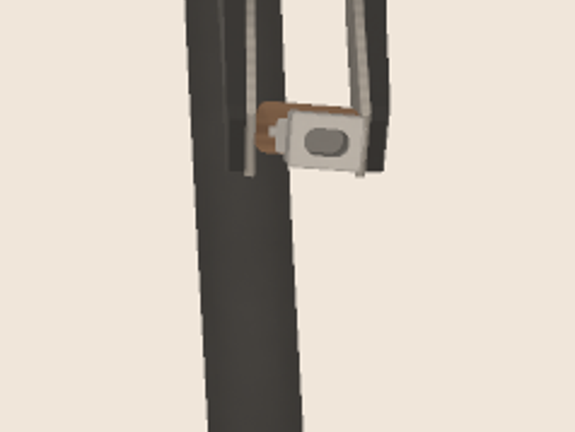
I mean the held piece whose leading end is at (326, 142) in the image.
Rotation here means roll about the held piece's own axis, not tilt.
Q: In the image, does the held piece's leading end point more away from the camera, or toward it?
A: toward
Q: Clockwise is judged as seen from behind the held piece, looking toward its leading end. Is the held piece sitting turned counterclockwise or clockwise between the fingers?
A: counterclockwise
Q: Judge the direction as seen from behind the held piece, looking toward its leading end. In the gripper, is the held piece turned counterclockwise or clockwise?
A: counterclockwise
